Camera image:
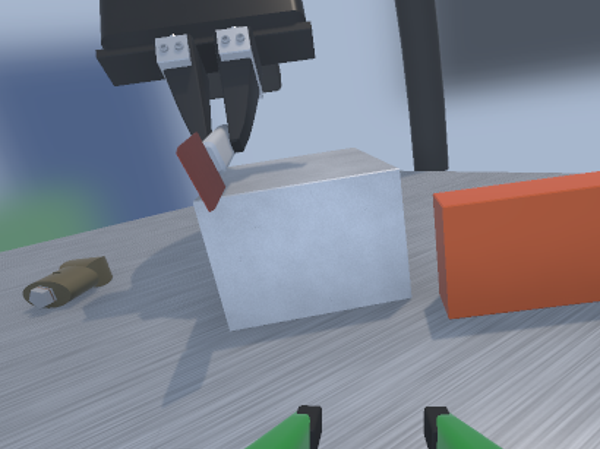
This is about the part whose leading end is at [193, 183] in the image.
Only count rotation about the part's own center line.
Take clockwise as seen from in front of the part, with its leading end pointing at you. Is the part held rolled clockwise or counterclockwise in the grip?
counterclockwise

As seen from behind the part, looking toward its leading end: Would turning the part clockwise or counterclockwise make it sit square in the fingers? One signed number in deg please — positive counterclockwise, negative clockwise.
14

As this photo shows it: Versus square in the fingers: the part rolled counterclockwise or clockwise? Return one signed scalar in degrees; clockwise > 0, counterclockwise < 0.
-14

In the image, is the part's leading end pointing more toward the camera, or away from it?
toward

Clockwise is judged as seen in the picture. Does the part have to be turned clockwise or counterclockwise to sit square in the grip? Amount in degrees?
clockwise, 14 degrees
